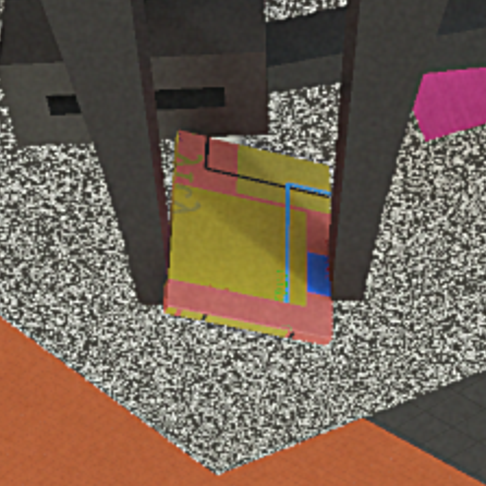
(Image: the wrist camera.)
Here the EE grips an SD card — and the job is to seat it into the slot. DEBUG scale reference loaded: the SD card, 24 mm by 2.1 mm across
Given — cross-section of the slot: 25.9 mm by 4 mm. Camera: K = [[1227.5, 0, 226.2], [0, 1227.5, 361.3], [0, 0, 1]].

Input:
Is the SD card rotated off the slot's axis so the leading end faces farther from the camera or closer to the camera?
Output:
closer
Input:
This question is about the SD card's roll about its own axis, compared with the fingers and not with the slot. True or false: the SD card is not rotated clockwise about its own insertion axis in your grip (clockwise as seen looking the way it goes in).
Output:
False
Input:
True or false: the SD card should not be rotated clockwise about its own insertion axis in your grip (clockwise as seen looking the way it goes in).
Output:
True
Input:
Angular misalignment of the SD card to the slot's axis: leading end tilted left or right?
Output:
right
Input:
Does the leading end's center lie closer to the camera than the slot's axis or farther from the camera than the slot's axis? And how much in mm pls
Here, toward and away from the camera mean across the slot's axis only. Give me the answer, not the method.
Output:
farther, 9.5 mm
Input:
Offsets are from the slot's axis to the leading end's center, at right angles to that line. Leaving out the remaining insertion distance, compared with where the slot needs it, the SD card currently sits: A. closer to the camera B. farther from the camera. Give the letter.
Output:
B
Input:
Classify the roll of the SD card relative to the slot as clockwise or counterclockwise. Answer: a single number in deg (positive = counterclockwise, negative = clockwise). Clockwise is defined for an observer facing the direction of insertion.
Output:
-21
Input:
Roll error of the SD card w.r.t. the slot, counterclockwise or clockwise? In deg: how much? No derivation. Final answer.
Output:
clockwise, 21°
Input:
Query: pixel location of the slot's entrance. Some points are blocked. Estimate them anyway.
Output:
(136, 101)
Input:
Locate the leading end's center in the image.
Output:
(253, 151)
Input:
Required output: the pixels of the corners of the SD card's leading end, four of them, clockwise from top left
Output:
(179, 129), (329, 164), (324, 173), (175, 138)
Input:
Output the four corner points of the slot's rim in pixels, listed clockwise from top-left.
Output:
(45, 95), (224, 86), (226, 106), (50, 115)
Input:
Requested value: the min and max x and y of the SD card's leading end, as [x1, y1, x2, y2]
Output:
[175, 129, 329, 173]
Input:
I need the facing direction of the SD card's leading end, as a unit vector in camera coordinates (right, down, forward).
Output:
[0.03, -0.85, 0.53]
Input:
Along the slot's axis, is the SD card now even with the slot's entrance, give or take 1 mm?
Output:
yes
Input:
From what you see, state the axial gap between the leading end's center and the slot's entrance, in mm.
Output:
0.5 mm
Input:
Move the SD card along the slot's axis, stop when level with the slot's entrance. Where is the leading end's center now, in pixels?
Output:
(253, 149)
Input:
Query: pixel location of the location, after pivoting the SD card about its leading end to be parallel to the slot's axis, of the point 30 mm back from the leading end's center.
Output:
(256, 310)
